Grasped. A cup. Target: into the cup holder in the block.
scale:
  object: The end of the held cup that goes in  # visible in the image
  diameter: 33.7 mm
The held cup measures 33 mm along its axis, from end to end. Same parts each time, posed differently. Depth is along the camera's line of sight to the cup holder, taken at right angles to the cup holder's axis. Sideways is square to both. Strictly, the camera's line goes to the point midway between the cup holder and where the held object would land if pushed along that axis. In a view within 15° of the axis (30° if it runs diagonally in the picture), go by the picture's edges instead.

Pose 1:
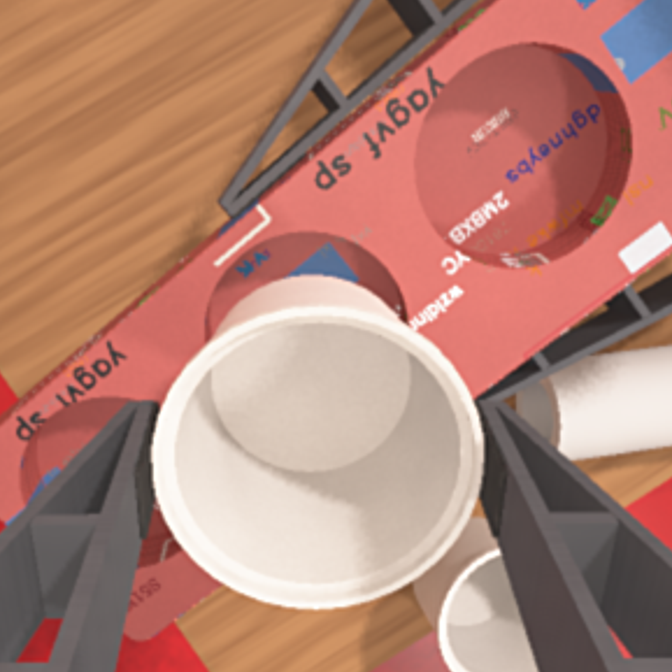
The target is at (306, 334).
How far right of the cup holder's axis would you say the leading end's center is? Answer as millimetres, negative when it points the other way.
0.0
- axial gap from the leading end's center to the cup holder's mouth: 25.3 mm

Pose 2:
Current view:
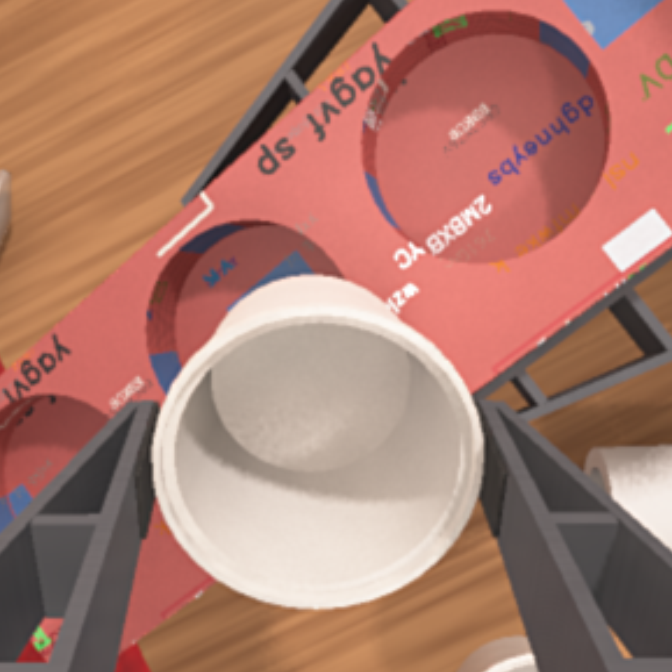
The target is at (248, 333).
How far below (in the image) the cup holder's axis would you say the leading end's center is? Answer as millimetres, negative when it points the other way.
9.8
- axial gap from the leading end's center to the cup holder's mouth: 7.7 mm

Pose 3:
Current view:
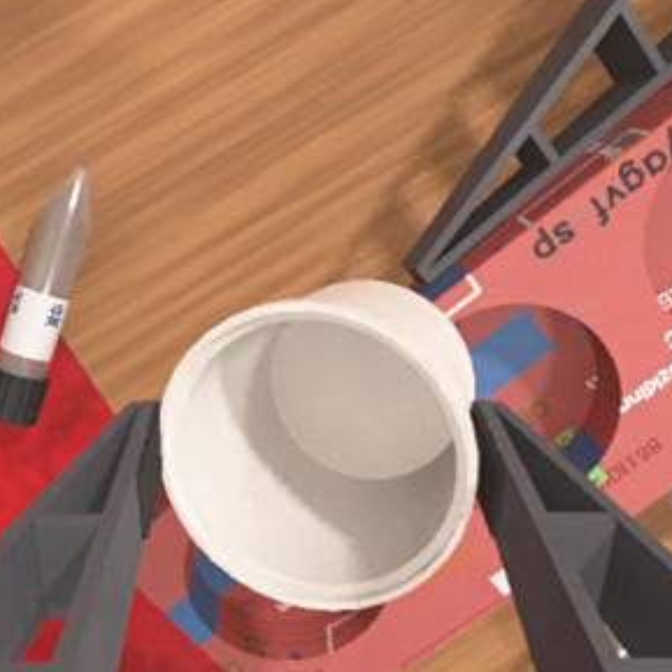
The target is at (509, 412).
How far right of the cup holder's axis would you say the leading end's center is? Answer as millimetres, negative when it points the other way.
-19.1
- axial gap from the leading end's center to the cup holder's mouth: 6.5 mm

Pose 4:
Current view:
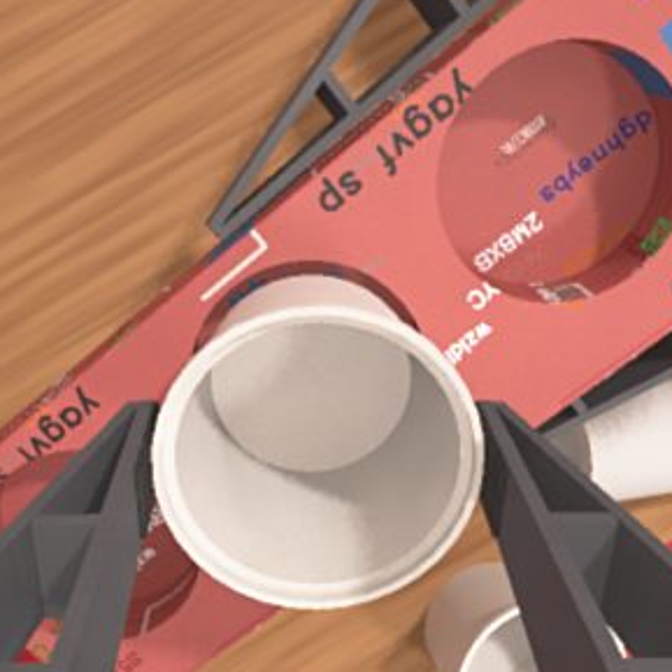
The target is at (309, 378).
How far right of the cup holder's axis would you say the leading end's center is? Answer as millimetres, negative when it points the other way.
0.2
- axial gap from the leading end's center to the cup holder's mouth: 0.2 mm

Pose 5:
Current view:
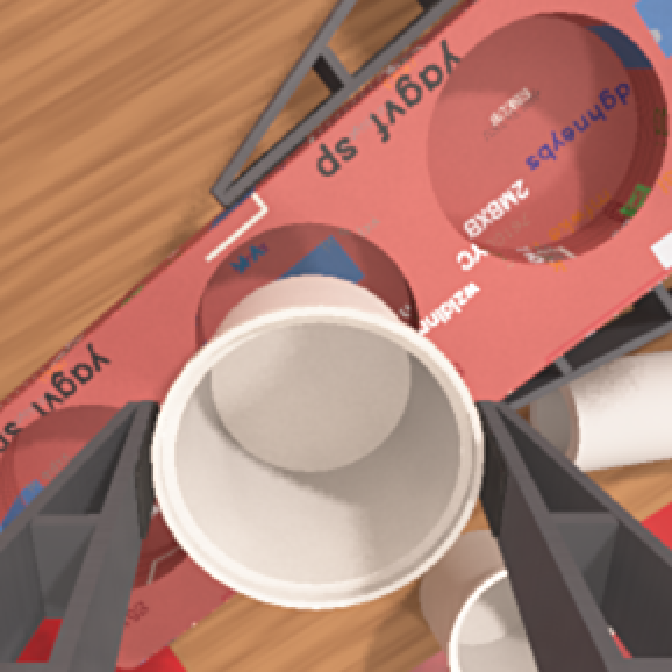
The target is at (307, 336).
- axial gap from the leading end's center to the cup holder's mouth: 10.7 mm

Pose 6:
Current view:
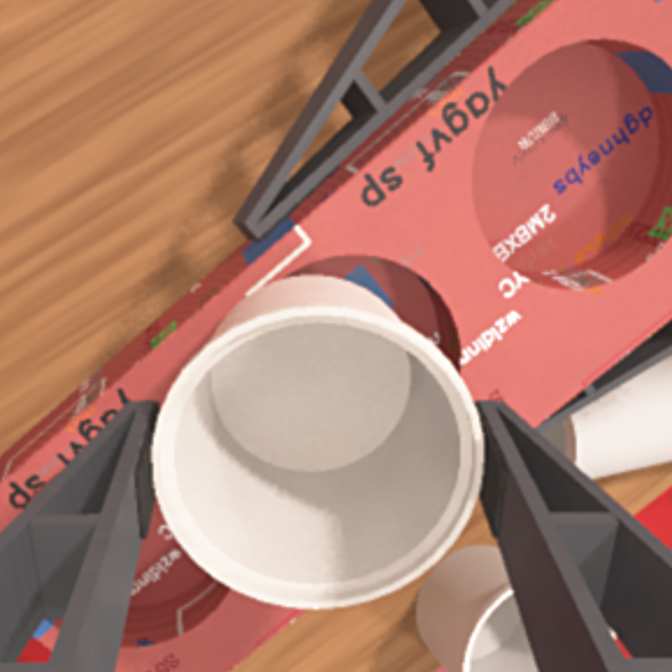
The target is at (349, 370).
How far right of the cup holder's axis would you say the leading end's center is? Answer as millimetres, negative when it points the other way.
-6.1
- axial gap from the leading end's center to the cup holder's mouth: 2.8 mm

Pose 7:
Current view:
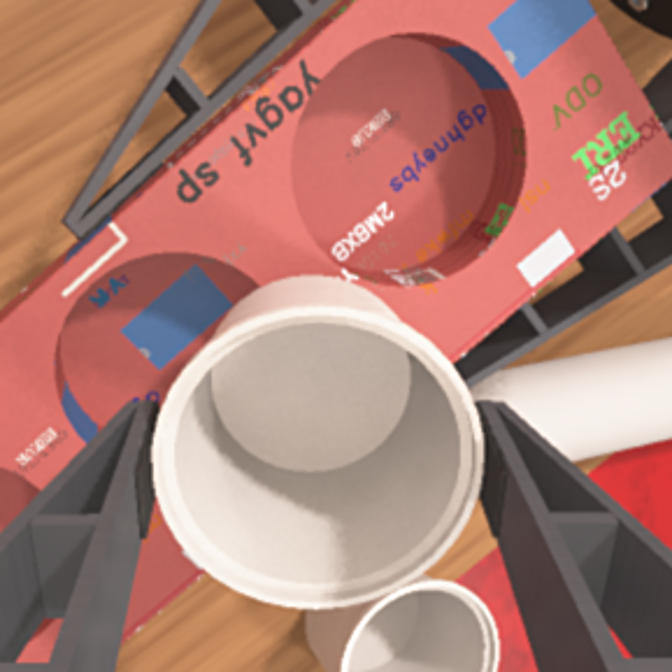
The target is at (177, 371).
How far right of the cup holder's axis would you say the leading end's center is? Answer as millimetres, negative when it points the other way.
19.2
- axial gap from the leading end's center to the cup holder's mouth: 4.6 mm

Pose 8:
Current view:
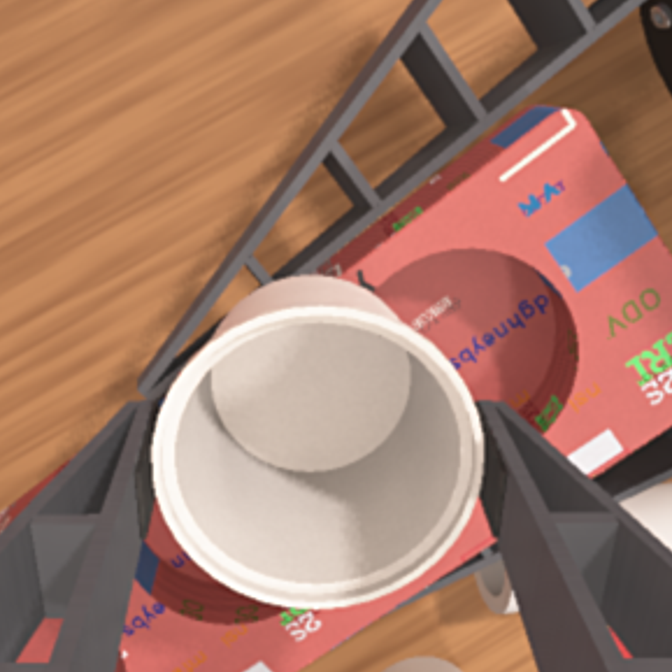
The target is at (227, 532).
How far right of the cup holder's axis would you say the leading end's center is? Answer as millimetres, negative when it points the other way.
12.8
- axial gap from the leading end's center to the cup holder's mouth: 1.6 mm
